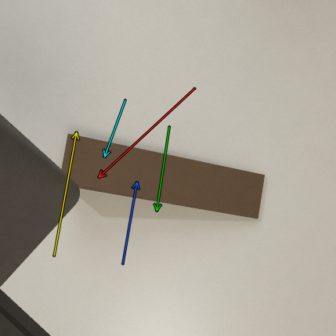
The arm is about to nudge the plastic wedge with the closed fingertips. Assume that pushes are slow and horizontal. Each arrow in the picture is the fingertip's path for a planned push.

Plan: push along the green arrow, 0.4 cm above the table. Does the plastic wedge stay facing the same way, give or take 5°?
No.
